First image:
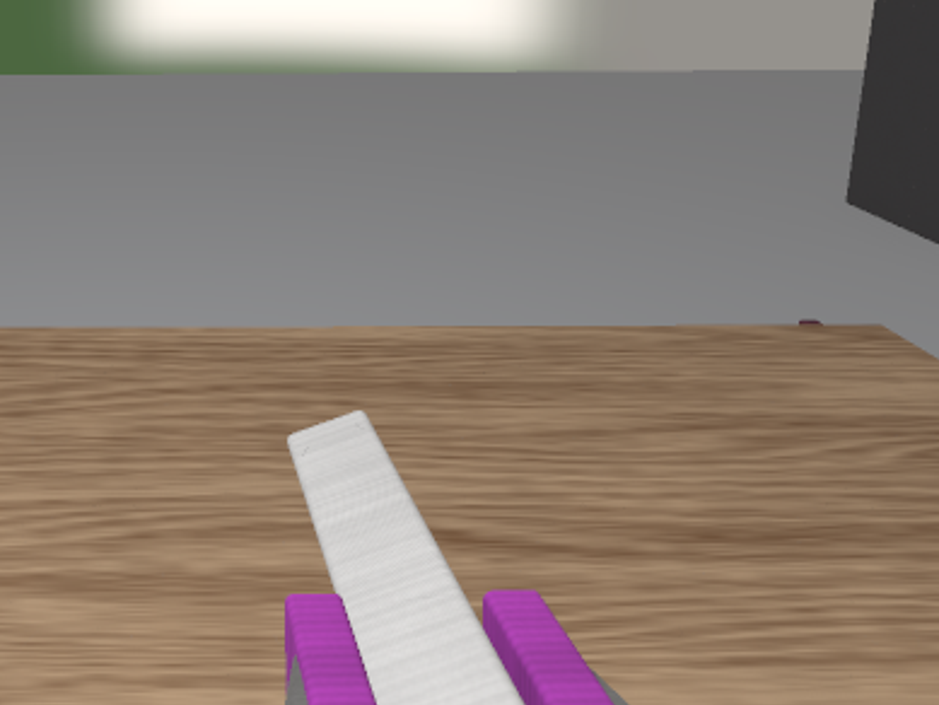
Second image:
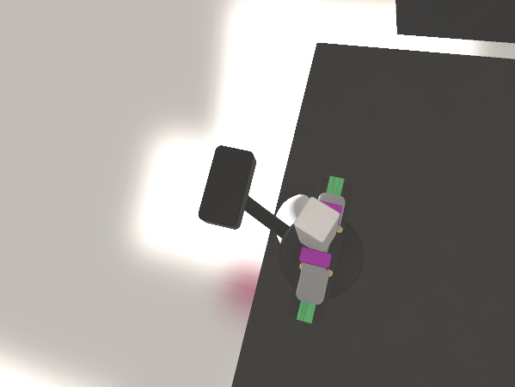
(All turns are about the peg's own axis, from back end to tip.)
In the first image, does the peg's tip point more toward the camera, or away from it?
Away
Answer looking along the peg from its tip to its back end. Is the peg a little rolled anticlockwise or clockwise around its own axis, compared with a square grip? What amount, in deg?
Clockwise, 19°
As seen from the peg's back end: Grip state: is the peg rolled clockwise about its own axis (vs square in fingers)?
No
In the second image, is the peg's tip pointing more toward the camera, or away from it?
Toward
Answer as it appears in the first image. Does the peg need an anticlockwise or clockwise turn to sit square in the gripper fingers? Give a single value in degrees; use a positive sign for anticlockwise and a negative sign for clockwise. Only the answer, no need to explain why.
-19
